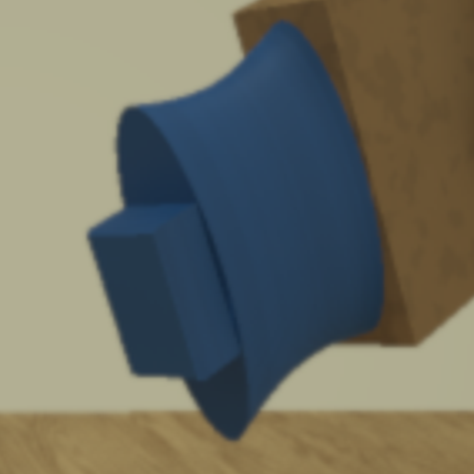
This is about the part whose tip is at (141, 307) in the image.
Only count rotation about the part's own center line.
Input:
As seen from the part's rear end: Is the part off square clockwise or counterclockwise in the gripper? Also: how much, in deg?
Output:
Clockwise, 12.2 deg
